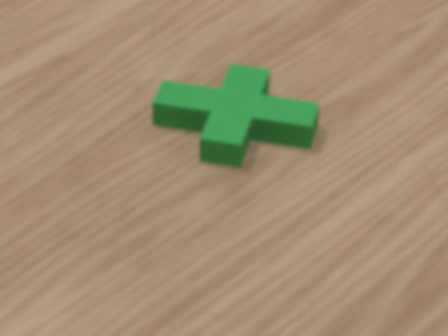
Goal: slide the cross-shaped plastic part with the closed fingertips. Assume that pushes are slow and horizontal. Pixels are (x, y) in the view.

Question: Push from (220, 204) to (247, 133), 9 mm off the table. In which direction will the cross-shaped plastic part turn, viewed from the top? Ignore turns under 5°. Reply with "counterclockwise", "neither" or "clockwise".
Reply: counterclockwise
